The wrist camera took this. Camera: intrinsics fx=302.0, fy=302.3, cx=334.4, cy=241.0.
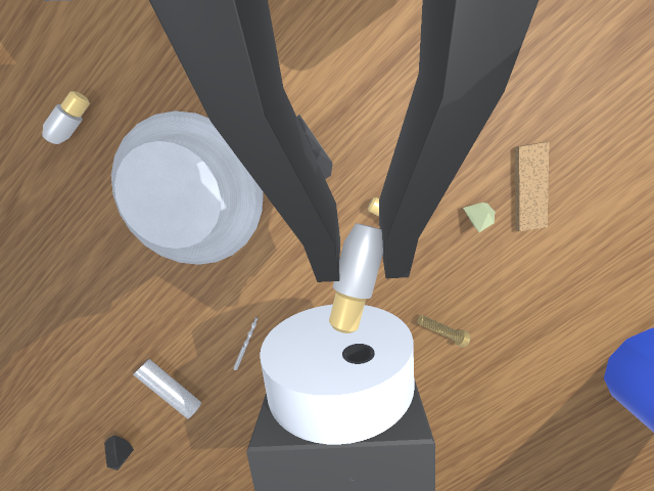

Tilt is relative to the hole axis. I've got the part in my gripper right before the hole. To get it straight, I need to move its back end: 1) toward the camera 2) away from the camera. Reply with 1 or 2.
1

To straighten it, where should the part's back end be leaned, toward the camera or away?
It should be leaned toward the camera.

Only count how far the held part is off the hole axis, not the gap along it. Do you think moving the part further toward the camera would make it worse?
Yes

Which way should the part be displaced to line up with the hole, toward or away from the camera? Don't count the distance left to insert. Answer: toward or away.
away

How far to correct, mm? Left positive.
-5.3 mm

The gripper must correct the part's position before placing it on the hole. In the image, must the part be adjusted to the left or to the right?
To the right

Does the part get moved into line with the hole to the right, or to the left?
right

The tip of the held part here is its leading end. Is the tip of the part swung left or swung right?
It's swung left.

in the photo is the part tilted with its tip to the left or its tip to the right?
left
